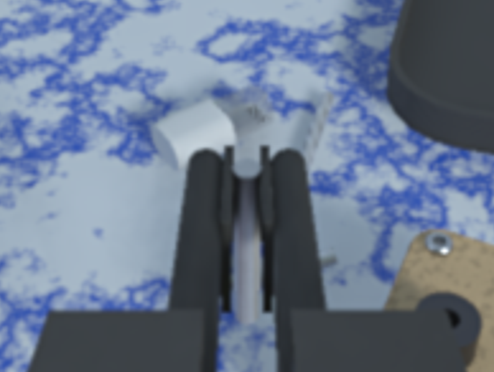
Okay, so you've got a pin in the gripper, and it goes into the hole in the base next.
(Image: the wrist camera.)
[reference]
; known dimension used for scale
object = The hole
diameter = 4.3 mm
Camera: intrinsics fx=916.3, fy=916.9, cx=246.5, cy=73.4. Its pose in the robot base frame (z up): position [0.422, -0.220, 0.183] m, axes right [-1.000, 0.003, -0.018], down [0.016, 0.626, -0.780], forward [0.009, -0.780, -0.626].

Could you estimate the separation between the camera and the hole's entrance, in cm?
16.9 cm

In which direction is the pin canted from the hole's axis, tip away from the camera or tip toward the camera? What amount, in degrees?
0°

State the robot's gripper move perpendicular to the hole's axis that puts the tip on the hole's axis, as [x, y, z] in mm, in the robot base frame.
[-35.0, 0.0, 0.0]

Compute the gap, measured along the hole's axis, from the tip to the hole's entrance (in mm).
2.0

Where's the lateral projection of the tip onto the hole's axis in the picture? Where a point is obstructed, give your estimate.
(449, 311)

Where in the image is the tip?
(246, 314)

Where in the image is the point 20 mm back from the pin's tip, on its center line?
(246, 237)

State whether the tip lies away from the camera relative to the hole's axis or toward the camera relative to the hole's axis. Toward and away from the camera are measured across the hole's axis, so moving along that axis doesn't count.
Toward

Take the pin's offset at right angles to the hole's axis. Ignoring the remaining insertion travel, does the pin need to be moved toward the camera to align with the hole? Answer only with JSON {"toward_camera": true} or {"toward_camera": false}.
{"toward_camera": false}

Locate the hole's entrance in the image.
(448, 318)

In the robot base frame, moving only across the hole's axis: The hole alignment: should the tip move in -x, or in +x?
-x

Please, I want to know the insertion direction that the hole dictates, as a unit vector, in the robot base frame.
[0.00, 0.00, -1.00]

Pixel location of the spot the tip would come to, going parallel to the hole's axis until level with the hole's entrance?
(247, 321)

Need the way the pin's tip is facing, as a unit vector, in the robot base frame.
[0.02, 0.00, -1.00]

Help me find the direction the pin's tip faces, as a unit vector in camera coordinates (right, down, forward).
[0.00, 0.78, 0.63]

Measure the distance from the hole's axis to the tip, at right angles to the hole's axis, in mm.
35.0
